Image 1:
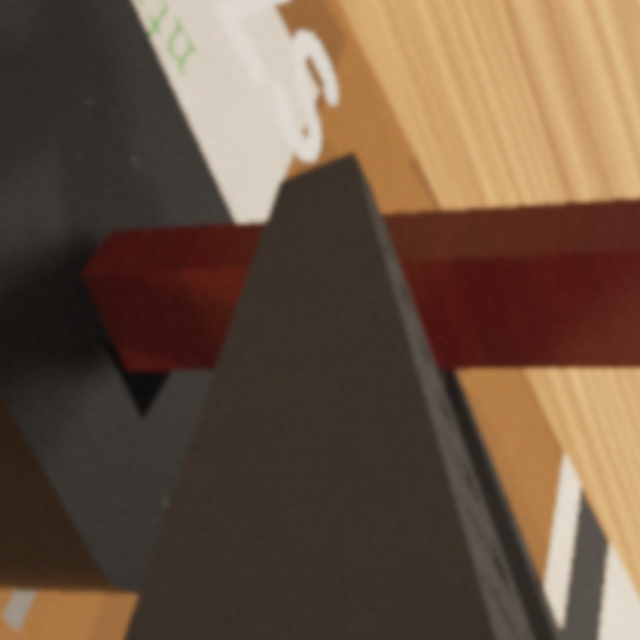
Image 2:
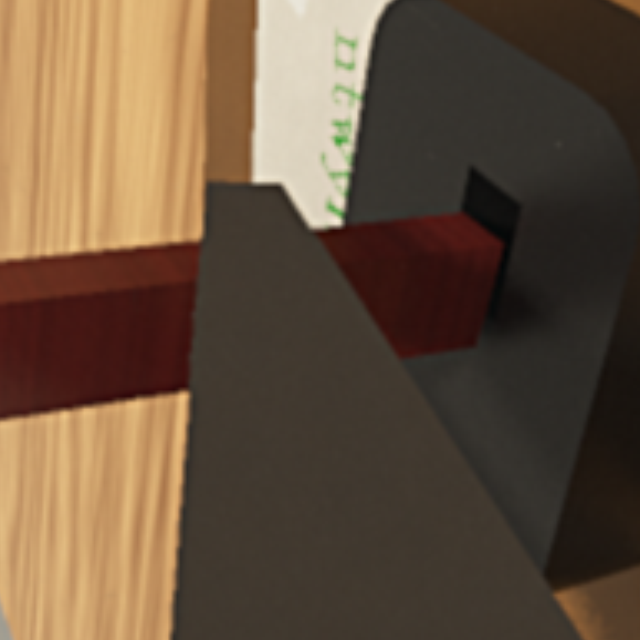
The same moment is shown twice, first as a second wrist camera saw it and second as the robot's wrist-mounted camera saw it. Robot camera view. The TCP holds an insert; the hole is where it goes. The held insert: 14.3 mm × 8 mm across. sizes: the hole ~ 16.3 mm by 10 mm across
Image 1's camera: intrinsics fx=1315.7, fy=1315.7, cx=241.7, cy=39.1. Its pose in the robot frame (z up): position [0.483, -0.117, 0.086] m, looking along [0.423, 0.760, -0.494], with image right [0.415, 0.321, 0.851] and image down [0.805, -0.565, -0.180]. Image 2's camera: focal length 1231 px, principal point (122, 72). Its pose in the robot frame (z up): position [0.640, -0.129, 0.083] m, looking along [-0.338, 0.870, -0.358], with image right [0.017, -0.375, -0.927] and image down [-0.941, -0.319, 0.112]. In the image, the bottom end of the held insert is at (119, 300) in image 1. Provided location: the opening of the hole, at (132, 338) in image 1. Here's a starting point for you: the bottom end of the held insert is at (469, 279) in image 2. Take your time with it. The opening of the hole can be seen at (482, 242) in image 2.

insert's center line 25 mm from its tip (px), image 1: (313, 294)
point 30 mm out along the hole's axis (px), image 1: (360, 319)
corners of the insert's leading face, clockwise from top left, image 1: (111, 230), (155, 323), (128, 370), (81, 275)
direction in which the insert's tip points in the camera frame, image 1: [-0.88, 0.12, 0.46]
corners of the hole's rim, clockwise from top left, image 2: (469, 163), (522, 205), (495, 321), (446, 275)
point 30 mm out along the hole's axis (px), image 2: (262, 285)
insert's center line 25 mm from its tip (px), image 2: (291, 302)
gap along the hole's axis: 0.7 mm
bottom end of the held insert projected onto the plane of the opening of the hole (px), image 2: (473, 278)
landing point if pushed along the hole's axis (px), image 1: (114, 300)
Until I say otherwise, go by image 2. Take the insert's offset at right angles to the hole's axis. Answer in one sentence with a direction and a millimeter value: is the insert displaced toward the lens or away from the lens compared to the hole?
It is displaced 3.6 mm away from the lens.
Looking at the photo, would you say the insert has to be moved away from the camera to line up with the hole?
No
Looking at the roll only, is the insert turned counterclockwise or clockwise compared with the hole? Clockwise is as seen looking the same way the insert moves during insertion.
counterclockwise
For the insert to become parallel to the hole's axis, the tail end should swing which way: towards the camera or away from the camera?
away
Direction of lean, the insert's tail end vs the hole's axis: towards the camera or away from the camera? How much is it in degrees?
2° towards
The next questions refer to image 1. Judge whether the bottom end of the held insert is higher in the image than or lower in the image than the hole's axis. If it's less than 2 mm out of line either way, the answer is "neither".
higher
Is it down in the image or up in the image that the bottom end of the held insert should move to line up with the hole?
down
